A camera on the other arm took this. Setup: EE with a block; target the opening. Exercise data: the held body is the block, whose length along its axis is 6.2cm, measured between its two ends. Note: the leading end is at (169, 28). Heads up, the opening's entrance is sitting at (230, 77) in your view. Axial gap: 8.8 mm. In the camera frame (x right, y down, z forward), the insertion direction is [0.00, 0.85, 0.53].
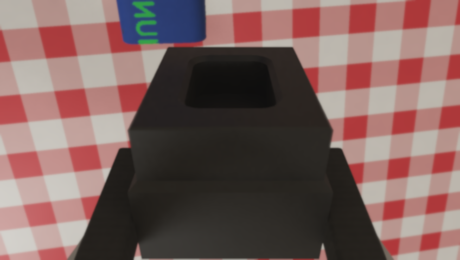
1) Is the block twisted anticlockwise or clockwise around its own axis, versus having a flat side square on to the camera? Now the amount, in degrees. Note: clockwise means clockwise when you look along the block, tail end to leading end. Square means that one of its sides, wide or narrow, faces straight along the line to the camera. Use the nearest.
6 degrees clockwise
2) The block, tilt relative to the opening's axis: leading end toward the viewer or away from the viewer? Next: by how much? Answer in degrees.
2 degrees toward
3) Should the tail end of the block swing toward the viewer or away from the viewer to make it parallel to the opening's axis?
Toward
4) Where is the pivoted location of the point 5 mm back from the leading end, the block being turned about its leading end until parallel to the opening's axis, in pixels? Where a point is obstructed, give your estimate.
(167, 3)
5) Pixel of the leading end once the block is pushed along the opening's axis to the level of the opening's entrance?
(173, 67)
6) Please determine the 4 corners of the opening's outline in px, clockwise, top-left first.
(194, 56), (266, 56), (279, 105), (181, 105)
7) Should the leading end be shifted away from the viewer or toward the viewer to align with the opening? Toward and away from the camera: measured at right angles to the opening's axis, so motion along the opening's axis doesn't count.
Toward
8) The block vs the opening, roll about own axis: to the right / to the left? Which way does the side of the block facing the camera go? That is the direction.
Right
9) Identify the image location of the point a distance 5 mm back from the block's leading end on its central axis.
(166, 3)
